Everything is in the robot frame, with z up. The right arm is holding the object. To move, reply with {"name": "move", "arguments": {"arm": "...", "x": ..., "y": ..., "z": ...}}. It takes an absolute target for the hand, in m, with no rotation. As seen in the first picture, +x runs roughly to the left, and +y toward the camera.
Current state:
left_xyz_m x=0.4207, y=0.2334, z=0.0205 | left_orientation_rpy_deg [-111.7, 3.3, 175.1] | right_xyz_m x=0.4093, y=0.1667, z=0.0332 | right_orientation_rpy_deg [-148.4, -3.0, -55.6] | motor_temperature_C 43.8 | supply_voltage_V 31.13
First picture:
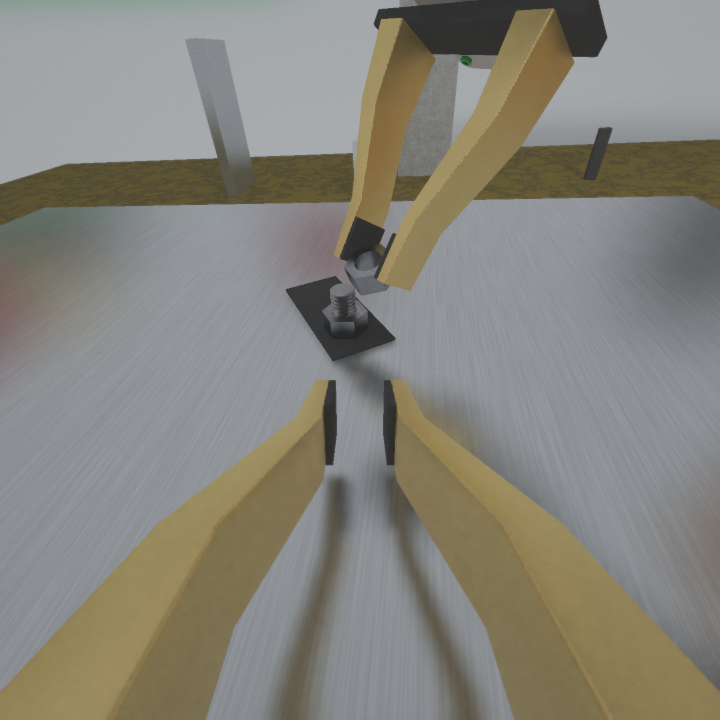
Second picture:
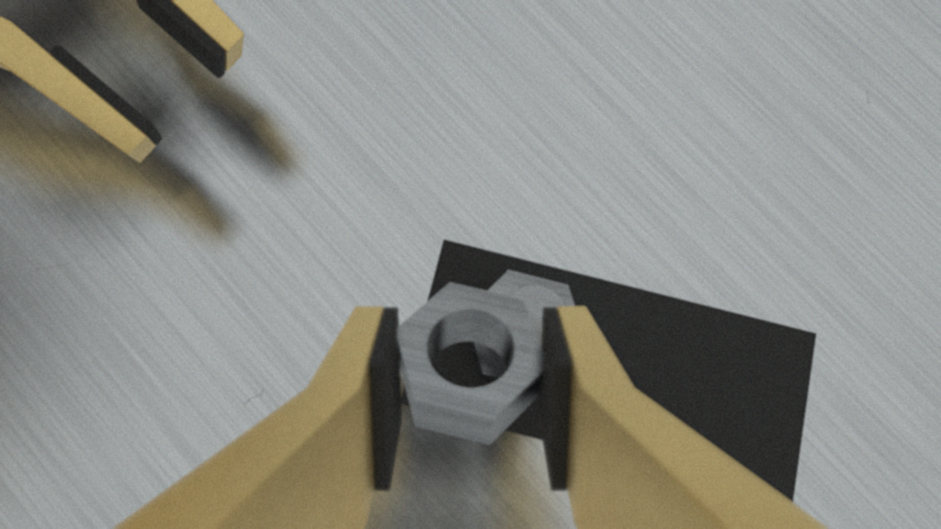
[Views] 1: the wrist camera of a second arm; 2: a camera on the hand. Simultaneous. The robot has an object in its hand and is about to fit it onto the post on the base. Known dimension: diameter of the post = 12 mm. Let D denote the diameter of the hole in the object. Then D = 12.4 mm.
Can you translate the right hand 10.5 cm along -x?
{"name": "move", "arguments": {"arm": "right", "x": 0.3043, "y": 0.1667, "z": 0.0332}}

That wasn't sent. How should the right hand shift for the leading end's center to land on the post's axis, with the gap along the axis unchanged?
{"name": "move", "arguments": {"arm": "right", "x": 0.4240, "y": 0.1633, "z": 0.0332}}
